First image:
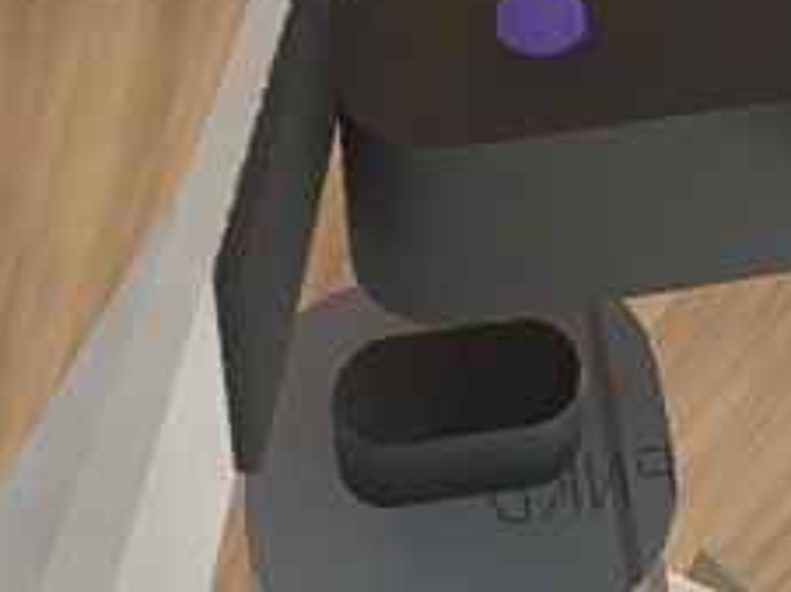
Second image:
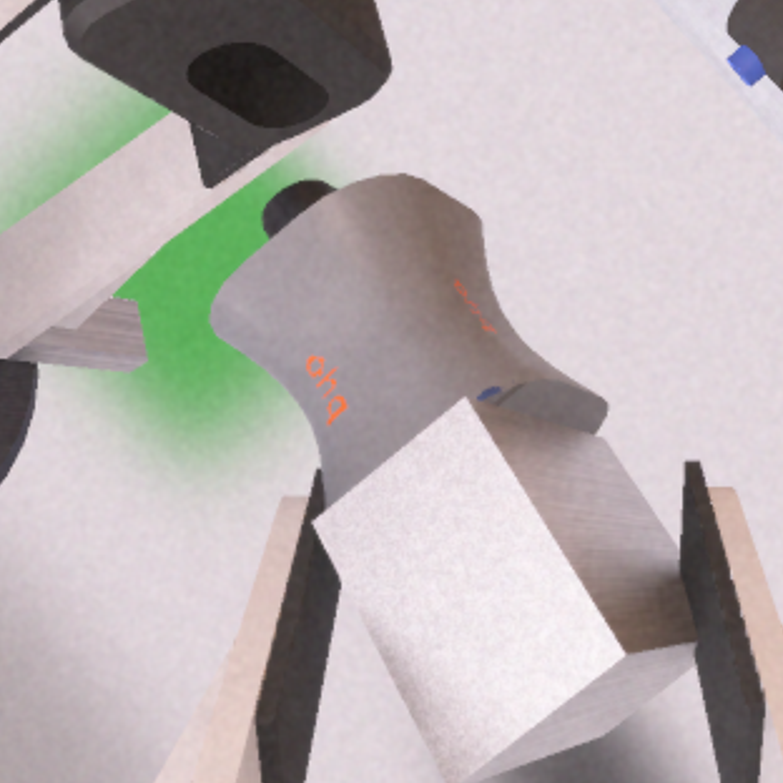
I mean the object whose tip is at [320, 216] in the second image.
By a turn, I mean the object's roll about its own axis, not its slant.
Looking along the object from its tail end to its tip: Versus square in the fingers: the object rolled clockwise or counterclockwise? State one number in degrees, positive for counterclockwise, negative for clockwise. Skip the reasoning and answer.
28

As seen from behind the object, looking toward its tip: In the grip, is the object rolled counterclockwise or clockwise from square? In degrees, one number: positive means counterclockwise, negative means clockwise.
28

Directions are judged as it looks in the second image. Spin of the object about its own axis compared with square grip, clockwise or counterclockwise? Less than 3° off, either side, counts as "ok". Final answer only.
Counterclockwise
